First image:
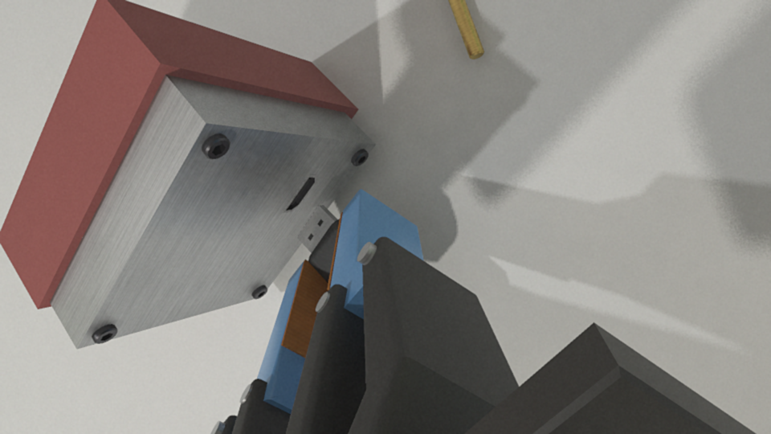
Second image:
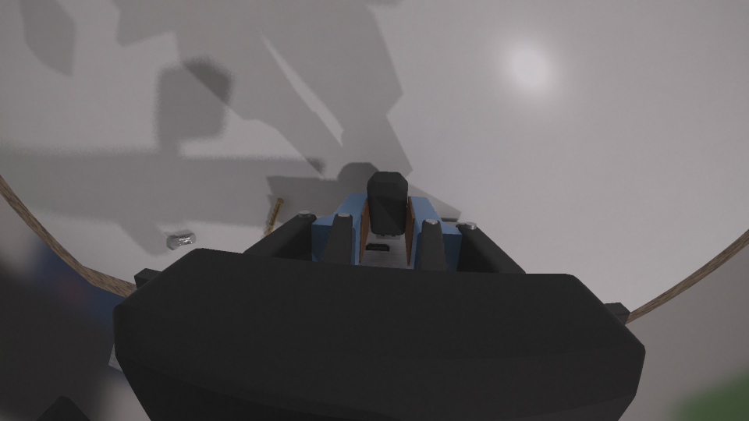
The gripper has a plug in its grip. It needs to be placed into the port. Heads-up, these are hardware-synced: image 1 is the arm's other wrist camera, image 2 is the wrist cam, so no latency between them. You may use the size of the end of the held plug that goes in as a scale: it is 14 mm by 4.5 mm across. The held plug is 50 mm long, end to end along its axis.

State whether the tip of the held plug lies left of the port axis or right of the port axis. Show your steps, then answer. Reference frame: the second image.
Leading end at [388, 236], port at [377, 247]
Gap along the axis ≈ 6.5 mm
Pushed straight in, it lands at [388, 242]
Its miss has a component of 10.2 px right
Scale that way ≈ 1.67 px/mm
Offset = 10.2 / 1.67 = 6.1 mm
Answer: Right
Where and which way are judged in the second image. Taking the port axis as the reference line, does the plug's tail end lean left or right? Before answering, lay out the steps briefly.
Leading end at [388, 236]
30 mm back along its center line: [387, 204]
If it were straight, that would be at [391, 204]
The difference has a component of 3.2 px left
At about 1.97 px/mm, that's 3.2 / 1.97 = 1.6 mm
Its tail end leans asin(1.6 / 30) = 3° that way, so its leading end points right
Answer: Left
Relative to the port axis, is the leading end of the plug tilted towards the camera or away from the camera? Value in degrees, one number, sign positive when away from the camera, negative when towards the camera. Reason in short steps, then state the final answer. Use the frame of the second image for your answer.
If it were straight, the plug would be seen about 33° from end-on
It's seen about 33° from end-on
Its tail end leans 33 - 33 = 0°
Answer: 0
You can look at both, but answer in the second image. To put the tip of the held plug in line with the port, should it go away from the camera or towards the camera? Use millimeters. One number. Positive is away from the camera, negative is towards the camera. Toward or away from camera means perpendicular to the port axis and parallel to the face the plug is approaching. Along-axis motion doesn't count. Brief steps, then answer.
The second image: leading end at [388, 236], port at [377, 247]
The first image: leading end at [311, 220], port at [301, 193]
Let g be the gap along the axis, d the offset away from the second image's camera, and s the offset to the right in the second image
s ≈ 6.1 mm
In the second image it looks 6.5 mm out along the axis: 0.51 g + 0.86 d - 0.03 s = 6.5
In the first image it looks 8.7 mm out along the axis: 0.89 g + 0.39 d + 0.22 s = 8.7
Solving: g = 6.6 mm, d = 3.9 mm
Answer: -3.9
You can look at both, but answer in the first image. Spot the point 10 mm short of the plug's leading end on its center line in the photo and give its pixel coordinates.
[330, 241]
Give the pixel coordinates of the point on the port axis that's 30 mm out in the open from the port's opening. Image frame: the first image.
[360, 261]
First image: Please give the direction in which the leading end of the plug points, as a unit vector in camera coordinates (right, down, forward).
[-0.68, -0.66, 0.33]
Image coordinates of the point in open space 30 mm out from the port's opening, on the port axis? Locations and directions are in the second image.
[378, 217]
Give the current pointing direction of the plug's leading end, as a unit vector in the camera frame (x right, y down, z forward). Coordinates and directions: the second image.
[0.05, 0.61, 0.79]
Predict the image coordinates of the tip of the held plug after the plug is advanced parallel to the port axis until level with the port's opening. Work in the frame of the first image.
[299, 207]
